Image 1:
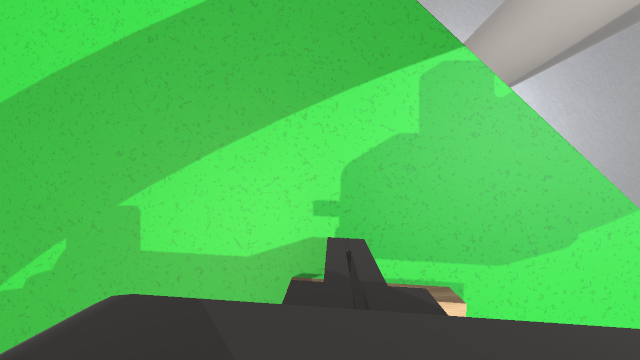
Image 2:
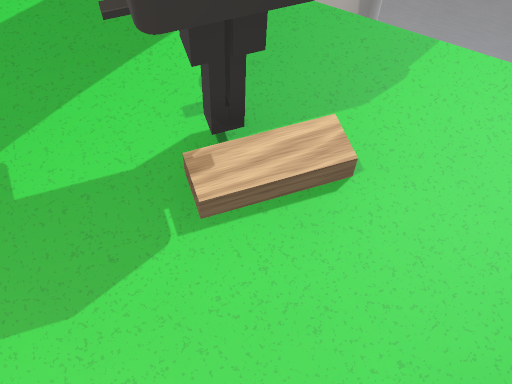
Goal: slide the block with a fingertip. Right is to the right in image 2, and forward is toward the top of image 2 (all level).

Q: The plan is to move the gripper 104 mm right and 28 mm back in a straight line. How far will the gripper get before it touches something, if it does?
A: About 24 mm
